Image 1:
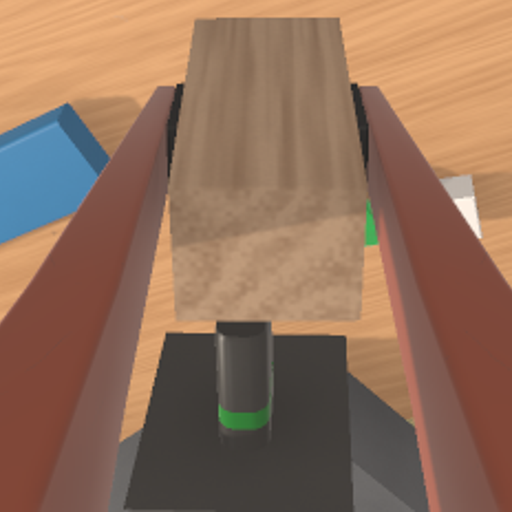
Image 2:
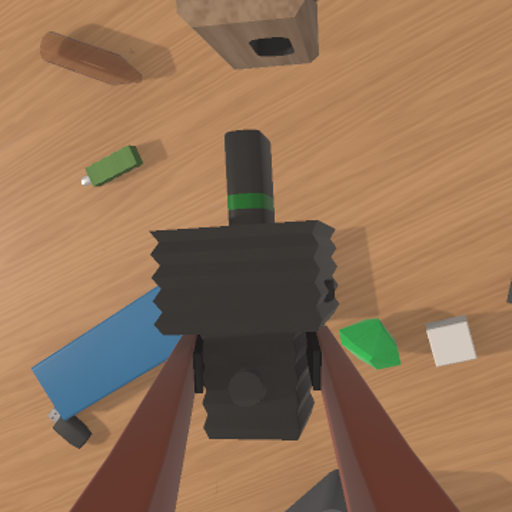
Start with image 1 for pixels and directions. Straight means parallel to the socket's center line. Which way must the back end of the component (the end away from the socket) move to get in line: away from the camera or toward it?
Away from the camera
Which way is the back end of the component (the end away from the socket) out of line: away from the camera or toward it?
Toward it
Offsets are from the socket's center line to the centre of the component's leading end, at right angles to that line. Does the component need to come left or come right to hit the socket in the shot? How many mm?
Right, 7 mm
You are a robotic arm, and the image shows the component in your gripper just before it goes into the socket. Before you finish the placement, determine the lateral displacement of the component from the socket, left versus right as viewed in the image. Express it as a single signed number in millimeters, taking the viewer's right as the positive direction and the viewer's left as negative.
-7 mm
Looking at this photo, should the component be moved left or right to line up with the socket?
It should be moved right.
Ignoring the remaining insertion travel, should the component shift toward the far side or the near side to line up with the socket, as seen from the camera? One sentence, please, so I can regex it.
It should shift toward the near side.
